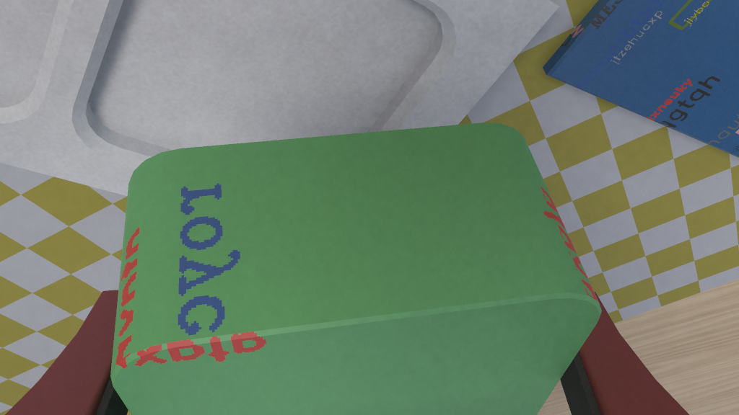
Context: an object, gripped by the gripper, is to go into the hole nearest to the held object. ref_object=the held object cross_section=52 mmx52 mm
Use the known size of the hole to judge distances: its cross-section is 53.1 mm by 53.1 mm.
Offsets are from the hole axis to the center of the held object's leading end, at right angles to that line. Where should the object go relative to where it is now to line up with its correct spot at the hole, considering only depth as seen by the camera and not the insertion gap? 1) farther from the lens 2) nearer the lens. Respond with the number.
2
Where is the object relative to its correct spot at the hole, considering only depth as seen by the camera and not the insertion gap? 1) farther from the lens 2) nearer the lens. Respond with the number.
1
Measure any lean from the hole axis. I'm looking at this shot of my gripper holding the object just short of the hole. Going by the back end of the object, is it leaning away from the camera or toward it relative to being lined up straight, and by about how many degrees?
Away from the camera, 3°
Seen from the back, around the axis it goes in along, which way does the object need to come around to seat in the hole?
Clockwise
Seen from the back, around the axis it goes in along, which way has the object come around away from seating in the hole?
Counterclockwise
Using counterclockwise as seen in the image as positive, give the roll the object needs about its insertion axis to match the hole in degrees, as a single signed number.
-29
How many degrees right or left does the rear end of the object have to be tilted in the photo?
2° left.
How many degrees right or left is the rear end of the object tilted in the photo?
2° right.
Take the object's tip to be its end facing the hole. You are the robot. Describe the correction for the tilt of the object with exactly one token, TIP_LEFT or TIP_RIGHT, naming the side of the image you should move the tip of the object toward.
TIP_RIGHT
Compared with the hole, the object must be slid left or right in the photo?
Left
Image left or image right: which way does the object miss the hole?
Image right
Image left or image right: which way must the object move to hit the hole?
Image left
